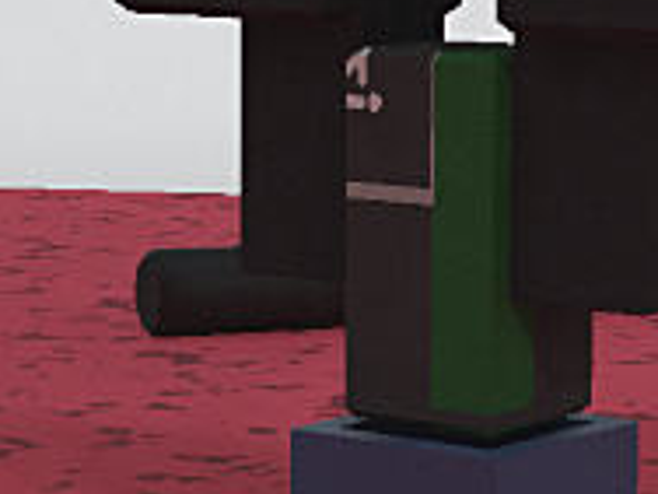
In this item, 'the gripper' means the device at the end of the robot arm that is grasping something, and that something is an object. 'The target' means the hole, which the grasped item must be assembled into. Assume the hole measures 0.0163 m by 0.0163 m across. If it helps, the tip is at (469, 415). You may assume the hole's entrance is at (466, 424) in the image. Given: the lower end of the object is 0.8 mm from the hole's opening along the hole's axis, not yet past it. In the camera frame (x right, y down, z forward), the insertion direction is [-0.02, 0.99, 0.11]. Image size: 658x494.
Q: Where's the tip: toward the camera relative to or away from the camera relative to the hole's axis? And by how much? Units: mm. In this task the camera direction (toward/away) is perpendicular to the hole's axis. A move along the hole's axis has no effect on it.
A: 0.0 mm

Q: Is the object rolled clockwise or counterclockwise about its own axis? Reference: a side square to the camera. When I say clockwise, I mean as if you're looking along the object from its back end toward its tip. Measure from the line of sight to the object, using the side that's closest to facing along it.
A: Clockwise

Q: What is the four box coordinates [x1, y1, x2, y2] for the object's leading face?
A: [356, 395, 579, 436]

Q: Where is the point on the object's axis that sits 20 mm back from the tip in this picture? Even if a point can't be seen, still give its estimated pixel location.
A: (472, 187)

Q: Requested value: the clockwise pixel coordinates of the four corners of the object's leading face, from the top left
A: (356, 417), (451, 395), (579, 412), (488, 436)

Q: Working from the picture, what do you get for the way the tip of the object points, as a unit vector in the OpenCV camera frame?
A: [-0.02, 0.99, 0.11]

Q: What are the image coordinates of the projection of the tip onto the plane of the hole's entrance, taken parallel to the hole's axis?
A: (469, 424)

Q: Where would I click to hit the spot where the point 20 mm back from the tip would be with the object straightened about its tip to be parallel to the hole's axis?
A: (472, 187)
